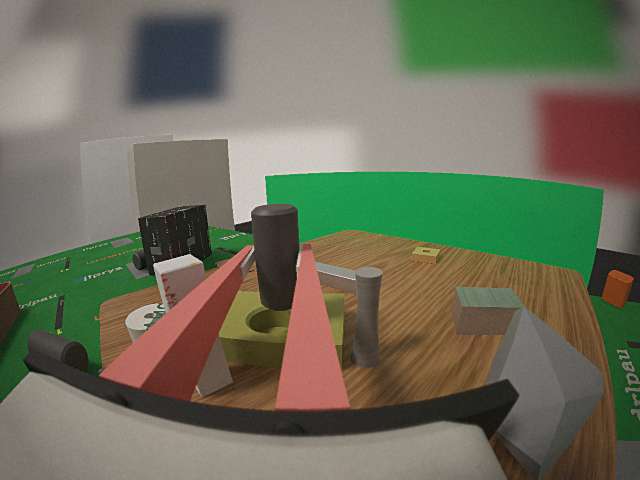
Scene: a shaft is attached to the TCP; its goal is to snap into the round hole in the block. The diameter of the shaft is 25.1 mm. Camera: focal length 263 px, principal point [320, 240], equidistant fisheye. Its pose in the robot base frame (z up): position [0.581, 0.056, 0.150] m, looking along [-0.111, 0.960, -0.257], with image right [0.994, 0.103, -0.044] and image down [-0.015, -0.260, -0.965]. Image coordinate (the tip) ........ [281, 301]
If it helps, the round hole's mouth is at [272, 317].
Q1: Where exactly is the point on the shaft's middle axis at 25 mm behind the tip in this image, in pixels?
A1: [278, 263]
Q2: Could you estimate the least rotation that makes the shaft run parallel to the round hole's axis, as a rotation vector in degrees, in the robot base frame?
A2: [-2, -1, 0]
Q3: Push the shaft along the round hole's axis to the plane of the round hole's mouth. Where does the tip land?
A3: [283, 318]
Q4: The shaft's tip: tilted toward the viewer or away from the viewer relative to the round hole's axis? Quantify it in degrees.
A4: 3 degrees away
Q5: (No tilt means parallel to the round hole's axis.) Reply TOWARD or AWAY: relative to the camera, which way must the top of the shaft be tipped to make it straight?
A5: AWAY
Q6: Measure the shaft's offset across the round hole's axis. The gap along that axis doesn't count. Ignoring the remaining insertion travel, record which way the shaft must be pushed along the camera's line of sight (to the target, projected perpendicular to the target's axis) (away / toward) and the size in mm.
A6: Away, 2 mm
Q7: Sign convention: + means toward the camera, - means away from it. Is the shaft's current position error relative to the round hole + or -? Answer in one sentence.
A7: The error is +.
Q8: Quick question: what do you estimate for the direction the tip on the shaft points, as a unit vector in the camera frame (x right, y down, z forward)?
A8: [0.02, 0.95, 0.30]
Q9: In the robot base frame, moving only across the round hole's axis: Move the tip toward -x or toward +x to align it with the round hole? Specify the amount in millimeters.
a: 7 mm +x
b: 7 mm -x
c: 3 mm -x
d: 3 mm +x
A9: b
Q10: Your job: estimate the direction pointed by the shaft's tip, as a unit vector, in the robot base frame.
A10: [-0.03, 0.04, -1.00]
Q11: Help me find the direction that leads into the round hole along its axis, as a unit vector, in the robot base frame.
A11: [0.00, 0.00, -1.00]
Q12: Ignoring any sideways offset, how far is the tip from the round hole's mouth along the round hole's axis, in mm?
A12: 12 mm
